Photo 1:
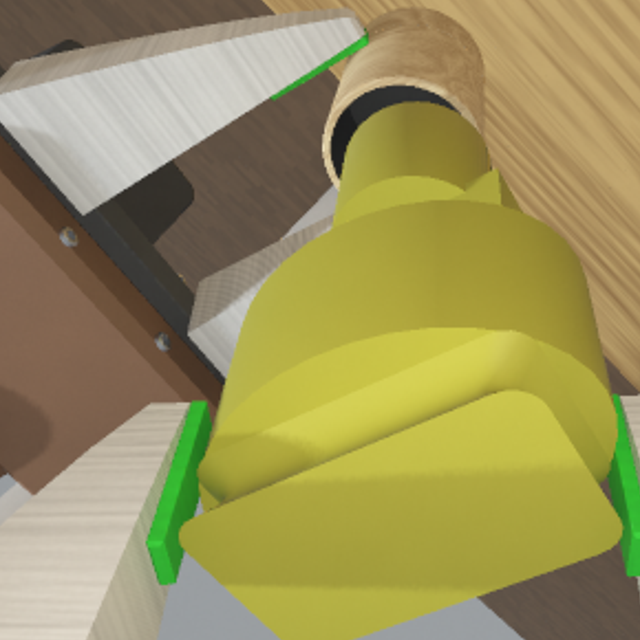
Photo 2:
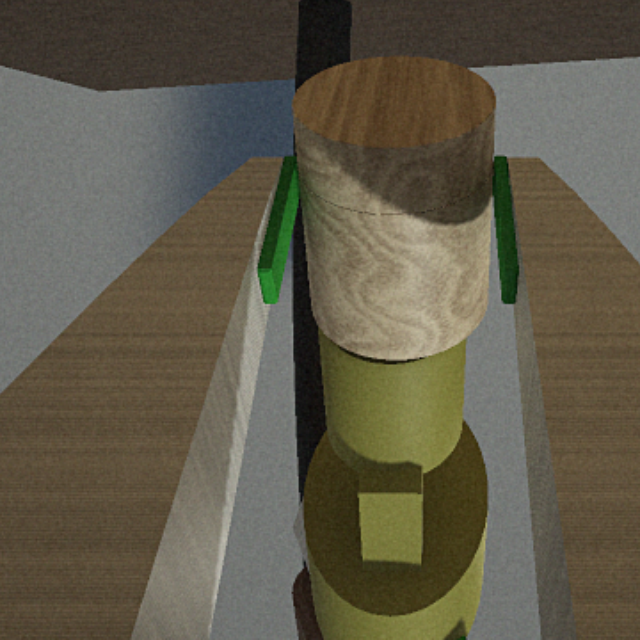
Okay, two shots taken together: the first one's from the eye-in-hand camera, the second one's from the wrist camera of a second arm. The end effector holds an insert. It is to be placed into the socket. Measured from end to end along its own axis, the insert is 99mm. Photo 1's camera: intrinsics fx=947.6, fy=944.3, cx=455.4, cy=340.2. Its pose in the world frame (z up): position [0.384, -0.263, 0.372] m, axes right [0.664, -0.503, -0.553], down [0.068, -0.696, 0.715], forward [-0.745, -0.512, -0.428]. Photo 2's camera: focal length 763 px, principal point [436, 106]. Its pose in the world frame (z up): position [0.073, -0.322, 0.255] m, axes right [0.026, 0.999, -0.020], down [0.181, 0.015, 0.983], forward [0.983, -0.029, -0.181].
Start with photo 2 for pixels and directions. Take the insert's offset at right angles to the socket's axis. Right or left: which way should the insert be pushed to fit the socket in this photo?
It should be pushed to the right.
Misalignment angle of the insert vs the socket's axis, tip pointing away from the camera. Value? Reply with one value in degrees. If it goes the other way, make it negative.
-2
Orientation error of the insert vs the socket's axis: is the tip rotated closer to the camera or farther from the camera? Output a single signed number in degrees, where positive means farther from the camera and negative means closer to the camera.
-2
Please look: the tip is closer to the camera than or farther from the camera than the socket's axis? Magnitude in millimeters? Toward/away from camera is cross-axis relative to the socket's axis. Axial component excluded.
3.3 mm farther
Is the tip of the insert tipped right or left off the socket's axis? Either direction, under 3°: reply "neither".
neither
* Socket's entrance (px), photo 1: [402, 154]
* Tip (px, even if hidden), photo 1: [418, 168]
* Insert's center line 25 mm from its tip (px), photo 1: [415, 229]
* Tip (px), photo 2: [392, 308]
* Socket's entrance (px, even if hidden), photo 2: [400, 295]
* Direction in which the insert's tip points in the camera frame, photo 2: [0.01, -0.87, -0.49]
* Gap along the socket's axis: 6.1 mm
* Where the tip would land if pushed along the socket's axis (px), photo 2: [391, 284]
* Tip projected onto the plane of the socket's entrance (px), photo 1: [419, 154]
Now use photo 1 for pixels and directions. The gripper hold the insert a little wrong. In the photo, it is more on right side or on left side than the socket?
Right side
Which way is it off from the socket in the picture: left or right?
Right
